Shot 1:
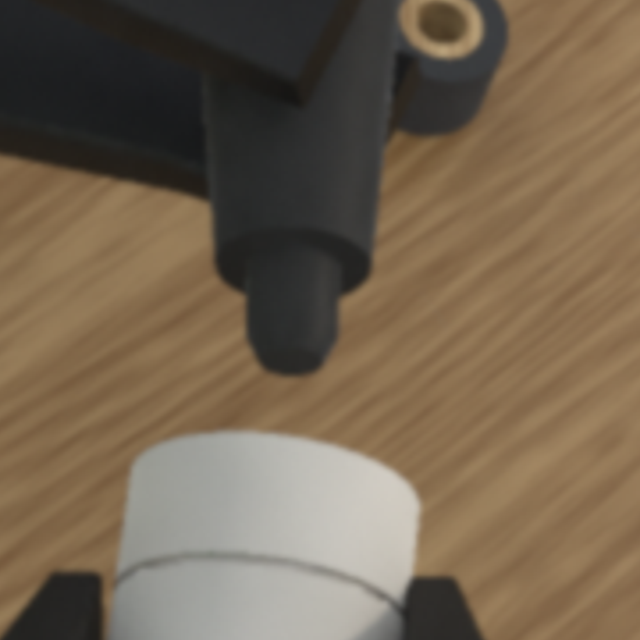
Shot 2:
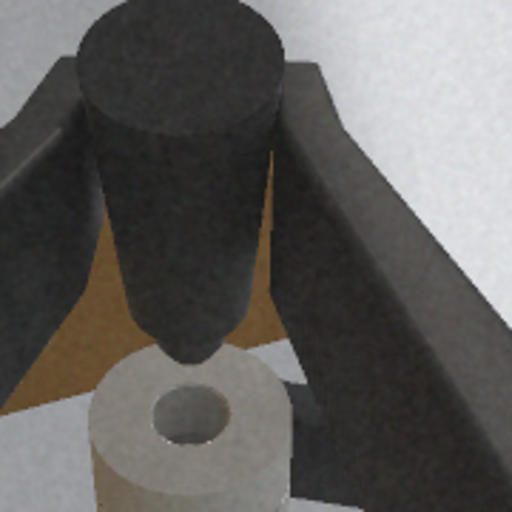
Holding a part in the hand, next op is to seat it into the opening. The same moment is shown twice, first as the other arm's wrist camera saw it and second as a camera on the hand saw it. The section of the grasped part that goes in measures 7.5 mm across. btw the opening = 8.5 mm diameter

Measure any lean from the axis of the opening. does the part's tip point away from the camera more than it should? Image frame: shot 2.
yes
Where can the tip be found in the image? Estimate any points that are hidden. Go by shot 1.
(291, 362)
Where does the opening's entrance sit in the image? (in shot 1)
(275, 493)
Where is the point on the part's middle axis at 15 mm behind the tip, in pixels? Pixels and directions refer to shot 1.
(294, 193)
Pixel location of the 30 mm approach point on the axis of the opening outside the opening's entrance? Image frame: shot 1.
(318, 153)
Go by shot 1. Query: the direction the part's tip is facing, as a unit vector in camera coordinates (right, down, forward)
[-0.01, 0.96, -0.28]
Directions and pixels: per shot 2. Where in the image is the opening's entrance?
(190, 413)
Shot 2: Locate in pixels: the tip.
(190, 346)
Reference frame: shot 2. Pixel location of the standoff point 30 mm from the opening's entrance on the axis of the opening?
(183, 216)
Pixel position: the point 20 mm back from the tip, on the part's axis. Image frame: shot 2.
(186, 222)
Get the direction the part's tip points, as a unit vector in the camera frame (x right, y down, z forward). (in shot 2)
[0.00, 0.66, 0.76]
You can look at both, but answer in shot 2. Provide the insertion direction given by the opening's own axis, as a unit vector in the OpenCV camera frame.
[0.00, 0.72, 0.69]
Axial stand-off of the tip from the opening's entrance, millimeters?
11.1 mm
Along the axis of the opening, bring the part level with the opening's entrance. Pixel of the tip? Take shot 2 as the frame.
(192, 413)
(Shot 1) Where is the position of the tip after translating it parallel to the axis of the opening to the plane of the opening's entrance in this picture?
(274, 492)
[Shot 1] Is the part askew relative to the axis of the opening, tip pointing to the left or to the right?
Right
